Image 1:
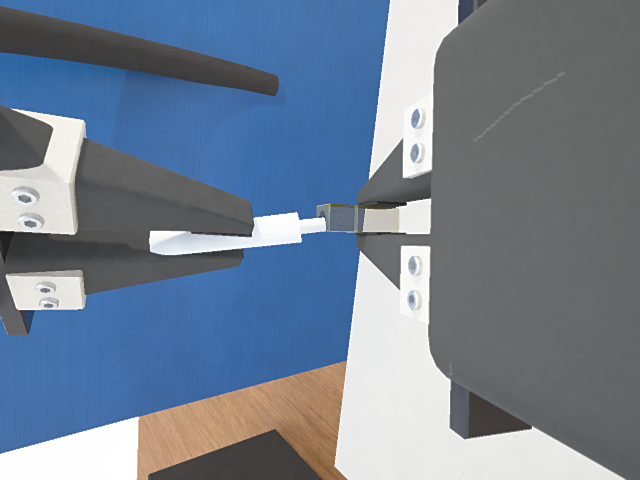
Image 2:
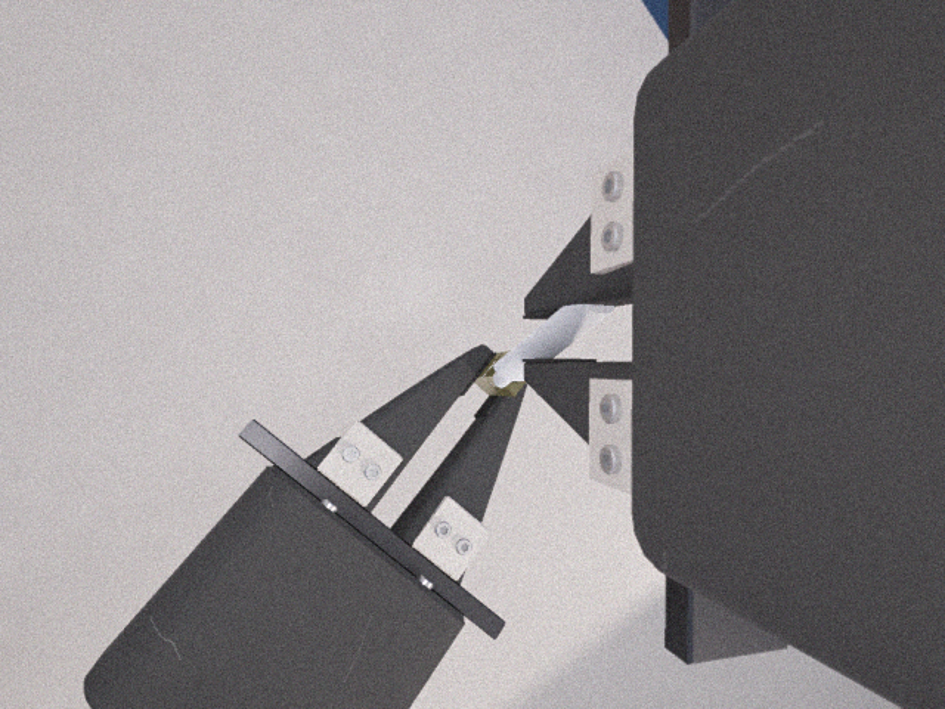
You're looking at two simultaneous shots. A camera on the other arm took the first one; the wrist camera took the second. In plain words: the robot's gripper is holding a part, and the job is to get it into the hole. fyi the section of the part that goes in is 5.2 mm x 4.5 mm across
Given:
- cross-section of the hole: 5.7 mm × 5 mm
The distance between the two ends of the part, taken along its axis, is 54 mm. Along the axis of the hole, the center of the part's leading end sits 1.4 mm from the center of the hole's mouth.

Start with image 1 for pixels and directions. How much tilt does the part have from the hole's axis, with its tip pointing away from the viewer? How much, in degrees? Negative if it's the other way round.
-16
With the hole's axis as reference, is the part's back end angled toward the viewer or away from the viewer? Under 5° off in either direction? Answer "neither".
Away
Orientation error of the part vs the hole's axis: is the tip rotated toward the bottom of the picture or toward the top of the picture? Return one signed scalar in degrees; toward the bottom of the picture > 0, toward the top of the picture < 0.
-9
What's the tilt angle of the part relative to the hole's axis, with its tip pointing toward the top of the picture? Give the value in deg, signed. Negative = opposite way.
9
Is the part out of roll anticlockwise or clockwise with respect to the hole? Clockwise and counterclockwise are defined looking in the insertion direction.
Anticlockwise
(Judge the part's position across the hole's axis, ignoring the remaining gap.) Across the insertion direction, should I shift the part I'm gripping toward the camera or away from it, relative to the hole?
I should shift it away from the camera.
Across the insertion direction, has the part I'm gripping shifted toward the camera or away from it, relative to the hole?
It has shifted toward the camera.
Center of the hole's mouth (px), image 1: [322, 217]
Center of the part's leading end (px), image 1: [324, 224]
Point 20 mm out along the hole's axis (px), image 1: [265, 215]
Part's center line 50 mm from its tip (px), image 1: [165, 242]
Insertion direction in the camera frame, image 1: [0.91, 0.02, 0.42]
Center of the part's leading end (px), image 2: [500, 380]
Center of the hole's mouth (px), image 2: [514, 373]
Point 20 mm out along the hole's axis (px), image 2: [540, 372]
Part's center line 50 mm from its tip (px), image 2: [585, 310]
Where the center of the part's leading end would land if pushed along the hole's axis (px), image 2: [498, 380]
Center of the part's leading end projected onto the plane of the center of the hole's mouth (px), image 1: [328, 224]
